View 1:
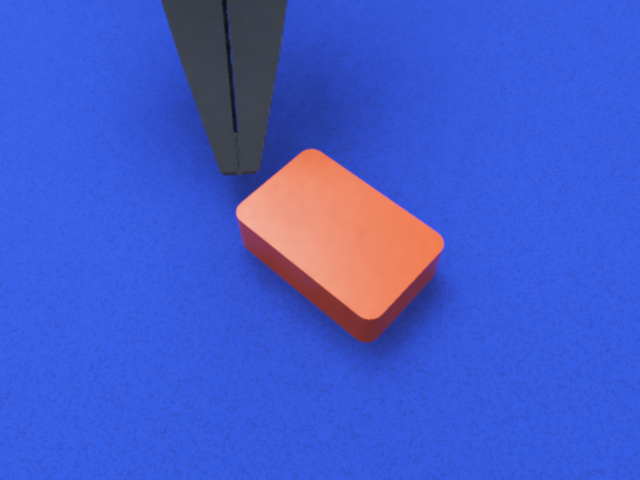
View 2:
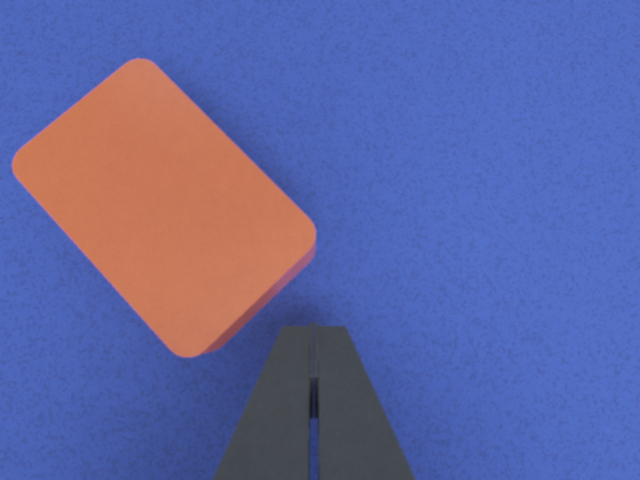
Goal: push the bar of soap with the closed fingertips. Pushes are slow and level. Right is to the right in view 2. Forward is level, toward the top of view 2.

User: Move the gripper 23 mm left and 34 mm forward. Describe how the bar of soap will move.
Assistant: It slides, and turns counterclockwise by about 10° (seen from above).
